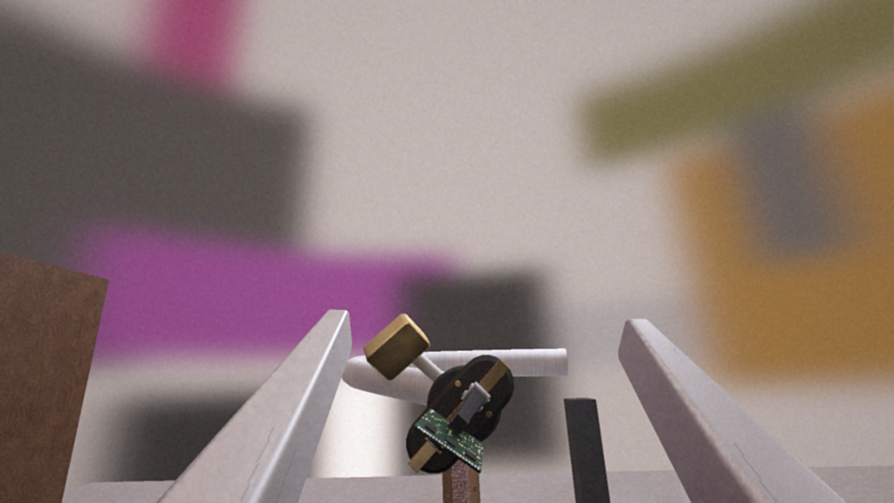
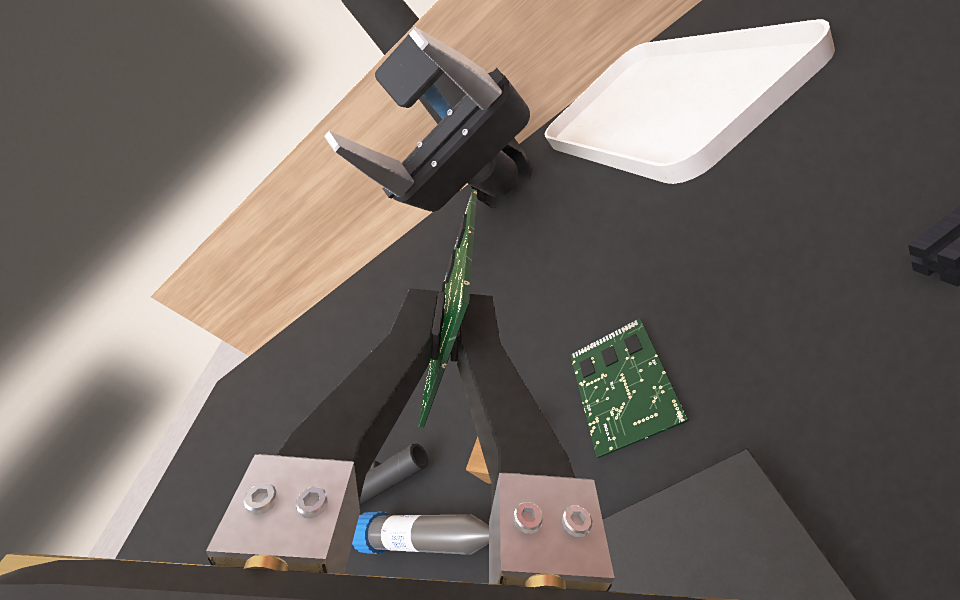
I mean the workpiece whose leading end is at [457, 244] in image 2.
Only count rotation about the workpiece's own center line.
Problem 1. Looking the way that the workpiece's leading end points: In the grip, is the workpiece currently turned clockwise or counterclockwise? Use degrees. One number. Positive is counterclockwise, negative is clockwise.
-12
